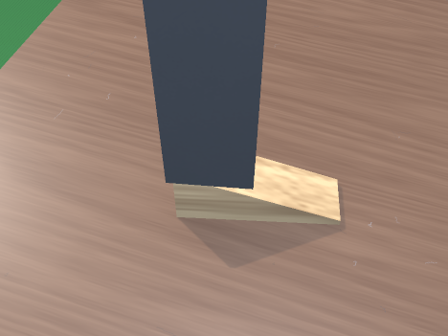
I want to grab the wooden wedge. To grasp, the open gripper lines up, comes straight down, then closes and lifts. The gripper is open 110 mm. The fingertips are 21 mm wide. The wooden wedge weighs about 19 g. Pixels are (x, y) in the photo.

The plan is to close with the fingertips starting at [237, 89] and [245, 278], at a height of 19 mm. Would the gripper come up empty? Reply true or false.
false
